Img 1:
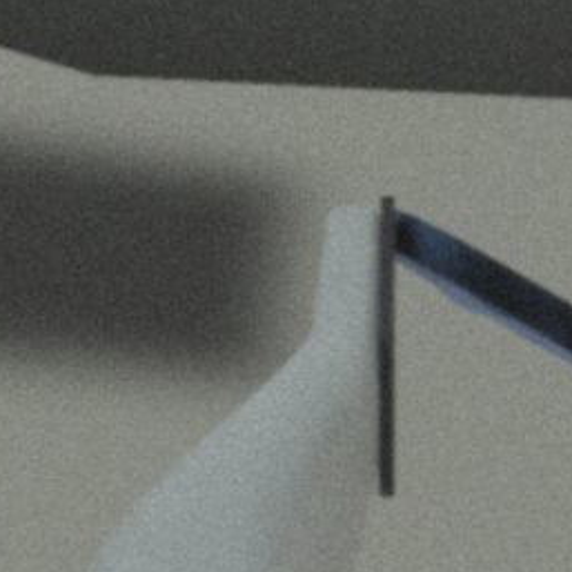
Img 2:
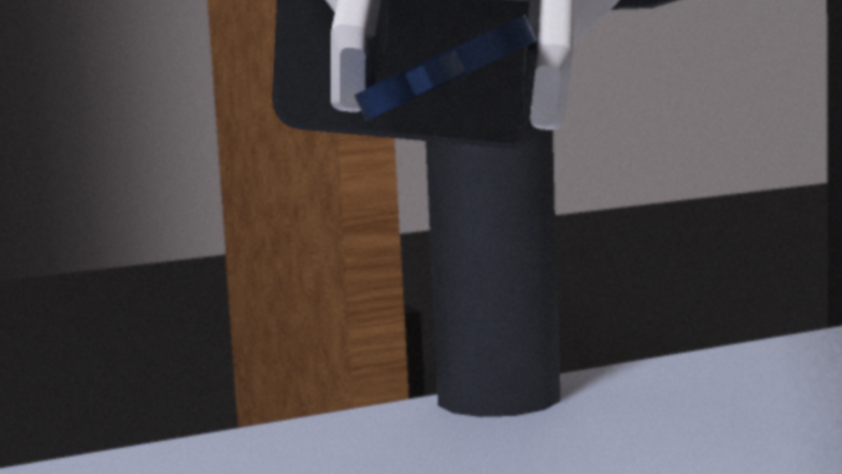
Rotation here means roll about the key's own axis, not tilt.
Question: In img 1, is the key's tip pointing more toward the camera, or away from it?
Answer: away
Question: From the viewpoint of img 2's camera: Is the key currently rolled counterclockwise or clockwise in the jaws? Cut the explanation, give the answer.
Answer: counterclockwise
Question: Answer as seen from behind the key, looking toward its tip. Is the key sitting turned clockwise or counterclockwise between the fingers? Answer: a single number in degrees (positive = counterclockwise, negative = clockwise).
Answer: -30
